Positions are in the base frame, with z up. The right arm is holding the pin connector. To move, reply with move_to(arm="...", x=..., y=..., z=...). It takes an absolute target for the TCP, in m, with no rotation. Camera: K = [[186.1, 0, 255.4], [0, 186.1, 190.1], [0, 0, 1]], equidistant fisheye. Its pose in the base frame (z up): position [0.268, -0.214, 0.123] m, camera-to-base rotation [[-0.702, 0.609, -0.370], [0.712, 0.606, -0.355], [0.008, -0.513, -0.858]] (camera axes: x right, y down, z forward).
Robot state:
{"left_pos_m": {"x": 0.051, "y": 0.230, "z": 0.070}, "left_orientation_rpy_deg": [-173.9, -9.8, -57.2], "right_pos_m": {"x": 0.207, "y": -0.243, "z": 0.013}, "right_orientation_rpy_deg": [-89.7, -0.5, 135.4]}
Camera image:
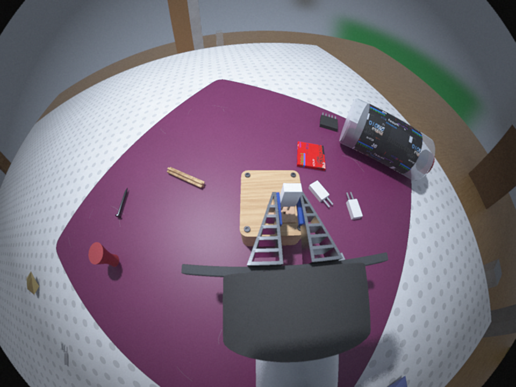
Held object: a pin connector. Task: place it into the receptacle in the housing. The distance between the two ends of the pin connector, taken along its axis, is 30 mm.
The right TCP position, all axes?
{"x": 0.207, "y": -0.243, "z": 0.013}
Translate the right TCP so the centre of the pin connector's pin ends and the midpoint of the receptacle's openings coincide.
move_to(arm="right", x=0.208, y=-0.244, z=0.007)
